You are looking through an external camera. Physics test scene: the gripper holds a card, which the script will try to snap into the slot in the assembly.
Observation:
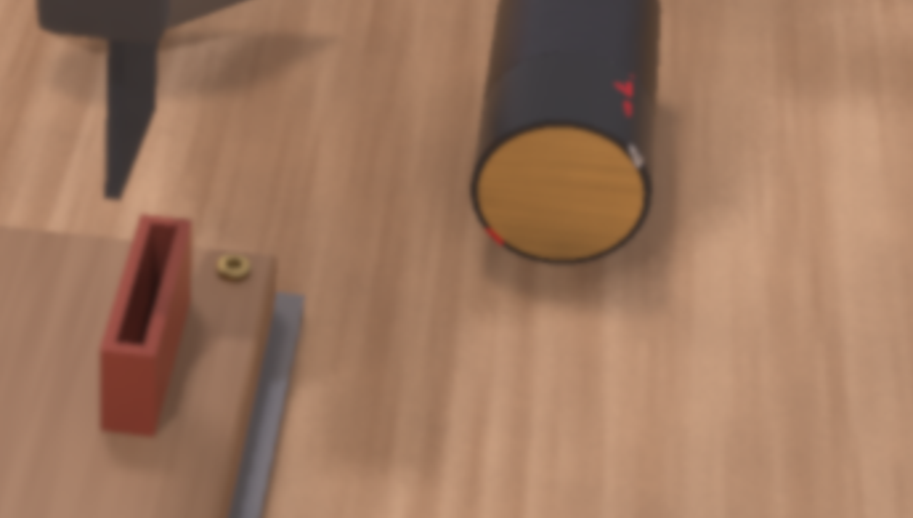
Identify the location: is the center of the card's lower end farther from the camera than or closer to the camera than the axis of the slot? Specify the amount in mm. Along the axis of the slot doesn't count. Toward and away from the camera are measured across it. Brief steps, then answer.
Lower end at [130, 154], slot at [147, 282]
Gap along the axis ≈ 23.1 mm
Pushed straight in, it lands at [131, 300]
Its miss has a component of 18.2 px closer to the camera
Scale that way ≈ 4.82 px/mm
Offset = 18.2 / 4.82 = 3.8 mm
=> closer, 3.8 mm
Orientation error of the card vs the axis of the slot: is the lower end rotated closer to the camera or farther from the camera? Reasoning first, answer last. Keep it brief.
If it were straight, the card would be seen about 55° from end-on
It's seen about 62° from end-on
Its top leans 62 - 55 = 7° farther from the camera, so its lower end points closer to the camera
=> closer
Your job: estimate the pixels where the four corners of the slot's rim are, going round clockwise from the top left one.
[150, 222], [178, 225], [144, 346], [114, 342]
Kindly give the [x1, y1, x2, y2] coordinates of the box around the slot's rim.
[114, 222, 178, 346]
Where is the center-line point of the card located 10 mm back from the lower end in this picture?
[133, 80]
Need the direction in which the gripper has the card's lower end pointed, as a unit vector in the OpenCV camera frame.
[0.00, 0.84, 0.55]
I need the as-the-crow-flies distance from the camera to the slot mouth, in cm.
30.8 cm
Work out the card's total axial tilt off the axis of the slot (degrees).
7 degrees
